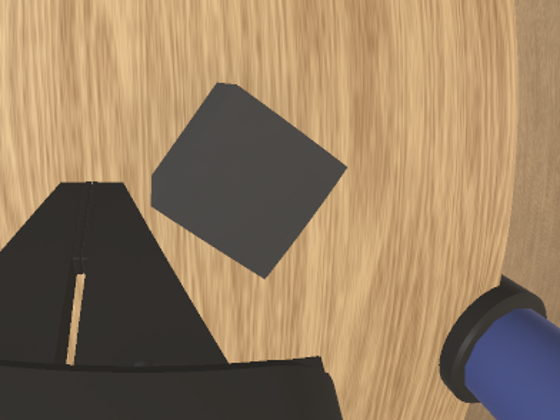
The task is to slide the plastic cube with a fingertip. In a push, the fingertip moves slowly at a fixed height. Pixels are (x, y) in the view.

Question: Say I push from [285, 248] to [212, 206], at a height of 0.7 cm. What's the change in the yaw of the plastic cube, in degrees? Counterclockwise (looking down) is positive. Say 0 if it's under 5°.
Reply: -34
